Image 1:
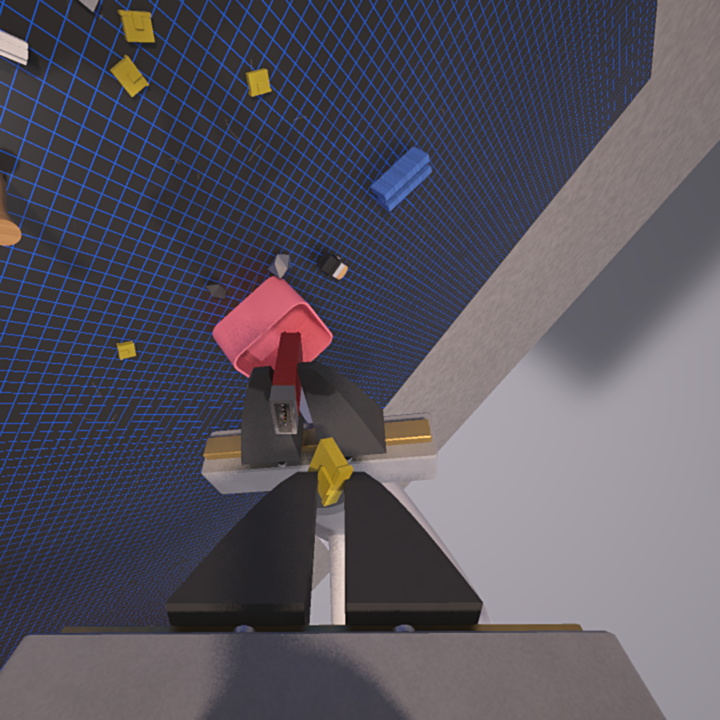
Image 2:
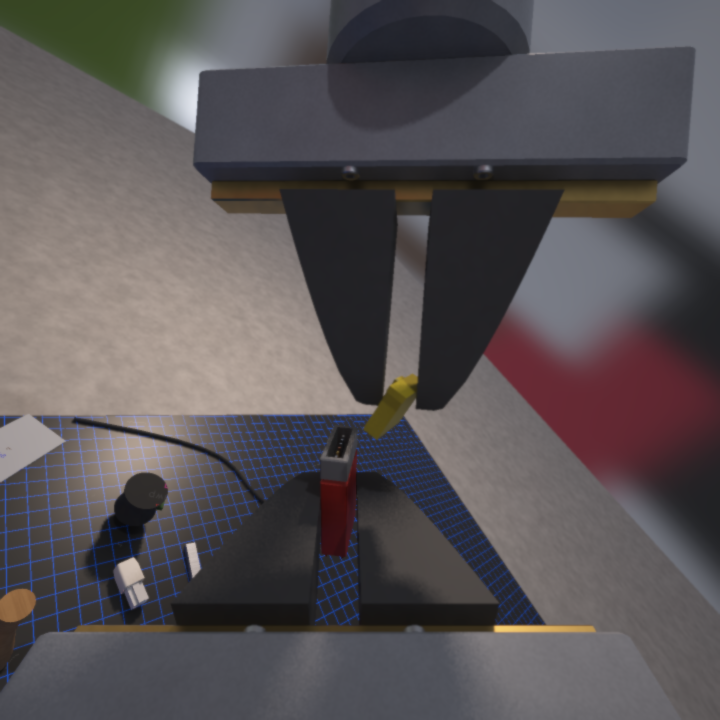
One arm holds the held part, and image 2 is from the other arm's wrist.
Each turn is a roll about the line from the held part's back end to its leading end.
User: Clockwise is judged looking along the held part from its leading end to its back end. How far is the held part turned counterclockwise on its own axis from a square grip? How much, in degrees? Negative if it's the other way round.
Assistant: 20
